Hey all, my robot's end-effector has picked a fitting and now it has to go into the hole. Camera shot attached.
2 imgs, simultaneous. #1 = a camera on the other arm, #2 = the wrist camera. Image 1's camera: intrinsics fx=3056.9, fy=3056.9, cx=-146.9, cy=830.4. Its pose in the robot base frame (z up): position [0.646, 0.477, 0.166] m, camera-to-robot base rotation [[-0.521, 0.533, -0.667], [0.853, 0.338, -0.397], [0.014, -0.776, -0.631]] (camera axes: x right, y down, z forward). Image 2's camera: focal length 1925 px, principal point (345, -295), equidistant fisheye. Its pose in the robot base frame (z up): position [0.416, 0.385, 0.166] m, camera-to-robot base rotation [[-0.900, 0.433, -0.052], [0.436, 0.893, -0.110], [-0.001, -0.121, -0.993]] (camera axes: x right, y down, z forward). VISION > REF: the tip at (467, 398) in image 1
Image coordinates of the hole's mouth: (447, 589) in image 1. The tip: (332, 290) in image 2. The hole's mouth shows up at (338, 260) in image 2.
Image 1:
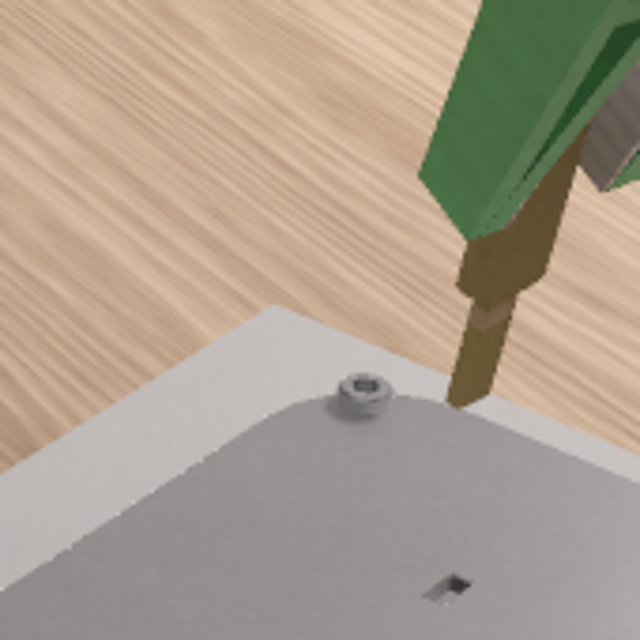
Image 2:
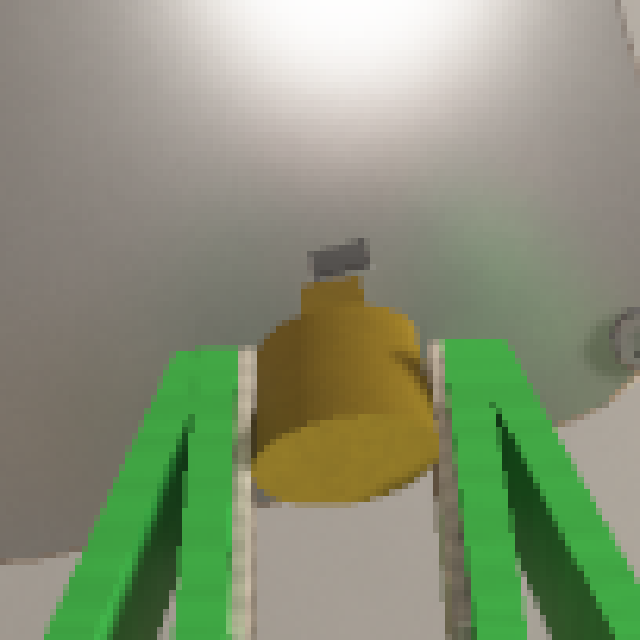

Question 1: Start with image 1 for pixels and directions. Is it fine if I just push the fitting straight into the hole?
No. Swing the fitting's back end 6 deg left and 3 deg to the far side, pivoting on its tip. Turn it 6 deg counterclockwise, as seen from its back end. Move the fitting 1 mm right. Then guide it straight in.
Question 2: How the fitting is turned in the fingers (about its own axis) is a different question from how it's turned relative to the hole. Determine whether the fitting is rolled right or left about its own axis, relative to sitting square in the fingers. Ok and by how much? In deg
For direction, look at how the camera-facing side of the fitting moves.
Can't tell exactly from this view: somewhere between 11 deg left and 18 deg right. A closer look or another angle would help.
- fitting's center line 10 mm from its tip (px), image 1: (495, 298)
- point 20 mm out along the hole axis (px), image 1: (480, 392)
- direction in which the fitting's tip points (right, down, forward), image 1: [-0.10, 0.72, 0.68]
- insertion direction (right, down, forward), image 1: [-0.01, 0.78, 0.63]
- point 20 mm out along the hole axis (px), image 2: (337, 307)
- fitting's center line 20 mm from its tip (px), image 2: (340, 384)
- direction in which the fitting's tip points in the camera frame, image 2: [-0.03, 0.02, 1.00]
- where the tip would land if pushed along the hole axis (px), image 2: (334, 247)
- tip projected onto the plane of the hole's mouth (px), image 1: (436, 584)
